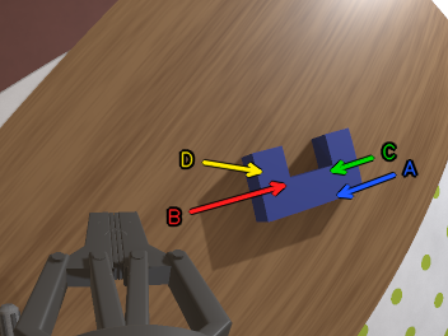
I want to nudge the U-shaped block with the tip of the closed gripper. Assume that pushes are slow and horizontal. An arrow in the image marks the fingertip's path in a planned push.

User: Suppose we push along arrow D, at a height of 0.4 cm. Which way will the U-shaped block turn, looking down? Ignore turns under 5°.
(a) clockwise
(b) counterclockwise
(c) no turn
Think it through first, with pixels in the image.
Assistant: The push goes from (204, 162) to (259, 171).
In the image, it goes mostly right.
The center of mass is at (306, 178). Projected to the push's height, it's at (302, 179).
The push's line passes through the center of mass.
Pushing right, through the center of mass, slides it with almost no turn.
Answer: c
